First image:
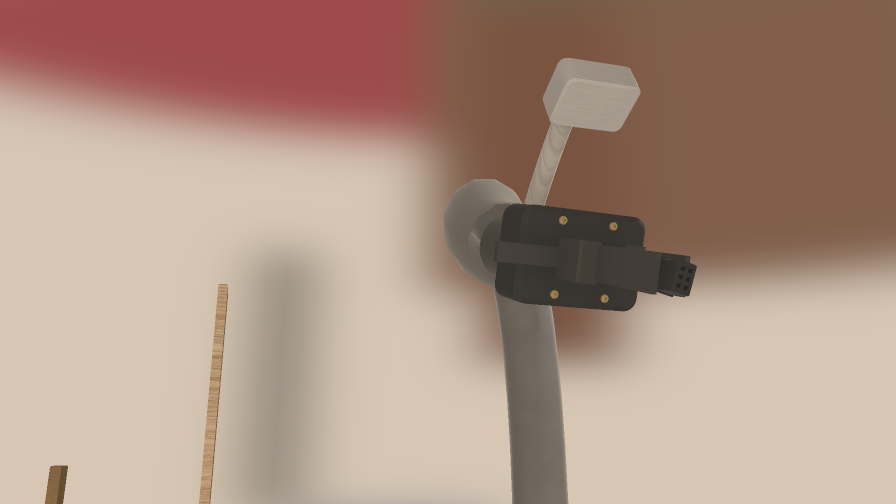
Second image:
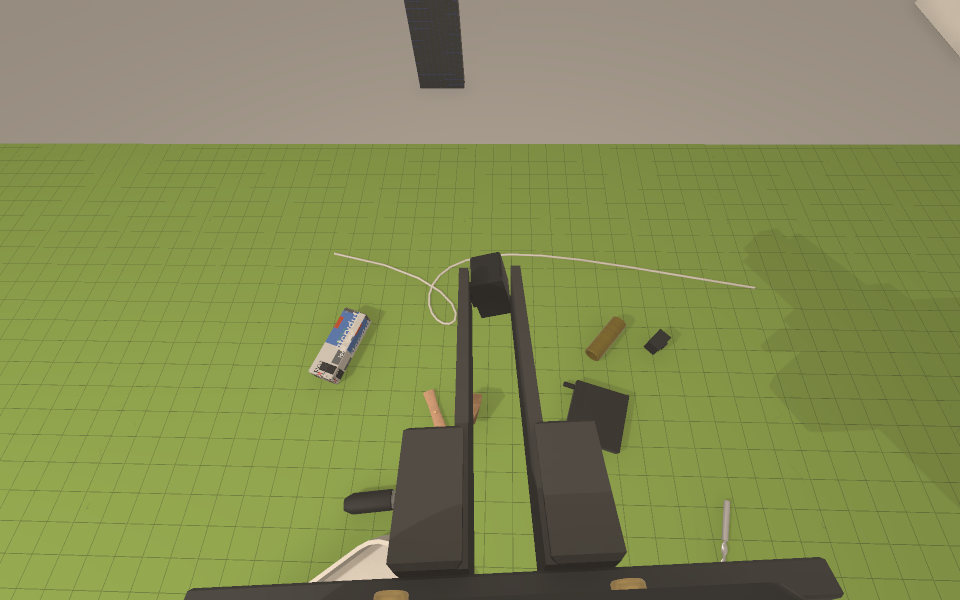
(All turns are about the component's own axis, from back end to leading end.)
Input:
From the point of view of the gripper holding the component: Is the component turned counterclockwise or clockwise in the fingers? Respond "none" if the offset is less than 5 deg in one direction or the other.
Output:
counterclockwise
